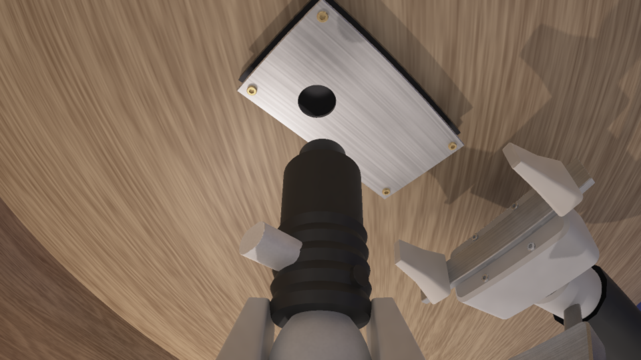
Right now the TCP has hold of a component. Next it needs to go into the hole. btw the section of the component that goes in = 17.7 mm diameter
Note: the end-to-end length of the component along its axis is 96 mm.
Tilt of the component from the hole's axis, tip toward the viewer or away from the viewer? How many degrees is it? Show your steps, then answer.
Tip at (322, 155)
50 mm back along its center line: (321, 275)
If it were straight, that would be at (323, 271)
The difference has a component of 4.7 px away from the viewer
At about 1.82 px/mm, that's 4.7 / 1.82 = 2.6 mm
Its tail end leans asin(2.6 / 50) = 3° that way, so its tip points toward the viewer
So: Toward, 3°
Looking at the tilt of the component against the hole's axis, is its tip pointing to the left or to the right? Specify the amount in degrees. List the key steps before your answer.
Tip at (322, 155)
50 mm back along its center line: (321, 275)
If it were straight, that would be at (323, 271)
The difference has a component of 2.0 px to the left
At about 3.59 px/mm, that's 2.0 / 3.59 = 0.6 mm
Its tail end leans asin(0.6 / 50) = 1° that way, so its tip points to the right
So: Right, 1°
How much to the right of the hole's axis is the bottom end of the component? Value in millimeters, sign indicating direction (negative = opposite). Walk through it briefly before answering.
Tip at (322, 155), hole at (316, 101)
Gap along the axis ≈ 40.4 mm
Pushed straight in, it lands at (322, 102)
Its miss has a component of 5.1 px to the right
Scale that way ≈ 2.12 px/mm
Offset = 5.1 / 2.12 = 2.4 mm
So: 2.4
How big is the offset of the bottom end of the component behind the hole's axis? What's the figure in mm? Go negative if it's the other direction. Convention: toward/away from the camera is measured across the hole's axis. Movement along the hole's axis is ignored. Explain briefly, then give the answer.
Tip at (322, 155), hole at (316, 101)
Gap along the axis ≈ 40.4 mm
Pushed straight in, it lands at (322, 102)
Its miss has a component of 0.3 px away from the viewer
Scale that way ≈ 1.82 px/mm
Offset = 0.3 / 1.82 = 0.2 mm
So: 0.2
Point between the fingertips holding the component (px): (320, 314)
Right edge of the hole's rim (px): (336, 101)
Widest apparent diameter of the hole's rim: 38 px
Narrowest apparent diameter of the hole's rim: 33 px
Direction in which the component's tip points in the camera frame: [0.01, -0.72, 0.69]
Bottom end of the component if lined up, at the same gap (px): (316, 155)
